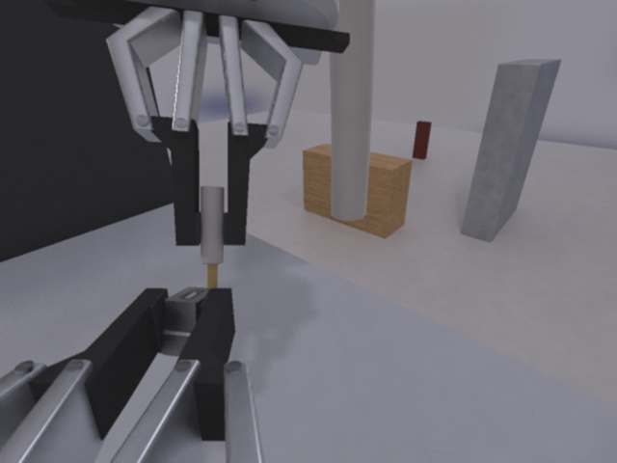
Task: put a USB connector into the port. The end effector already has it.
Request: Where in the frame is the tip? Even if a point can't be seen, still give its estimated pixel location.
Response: x=212, y=286
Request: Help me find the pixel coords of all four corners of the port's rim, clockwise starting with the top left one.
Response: x=179, y=297, x=193, y=289, x=203, y=290, x=191, y=298
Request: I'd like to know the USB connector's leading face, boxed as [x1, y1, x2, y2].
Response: [207, 283, 218, 289]
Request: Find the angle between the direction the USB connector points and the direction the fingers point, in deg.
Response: 0°
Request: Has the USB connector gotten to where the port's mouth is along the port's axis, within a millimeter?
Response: Yes
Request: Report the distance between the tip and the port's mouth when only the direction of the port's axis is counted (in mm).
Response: 0.6 mm
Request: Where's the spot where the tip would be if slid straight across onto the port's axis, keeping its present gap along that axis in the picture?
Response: x=192, y=292
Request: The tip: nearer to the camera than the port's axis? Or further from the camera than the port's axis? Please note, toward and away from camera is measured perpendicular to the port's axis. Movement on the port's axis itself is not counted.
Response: Further
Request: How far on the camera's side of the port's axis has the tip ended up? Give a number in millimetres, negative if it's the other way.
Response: -9.0
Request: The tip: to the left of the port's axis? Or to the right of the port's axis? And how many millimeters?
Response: Right, 9.0 mm
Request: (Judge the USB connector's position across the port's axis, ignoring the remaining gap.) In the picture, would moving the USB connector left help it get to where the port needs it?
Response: Yes
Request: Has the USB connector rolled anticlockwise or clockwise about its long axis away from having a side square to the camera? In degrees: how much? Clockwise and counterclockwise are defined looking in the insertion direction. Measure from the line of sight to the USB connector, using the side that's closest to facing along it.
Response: Clockwise, 3°
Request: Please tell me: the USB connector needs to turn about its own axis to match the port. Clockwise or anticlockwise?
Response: Clockwise
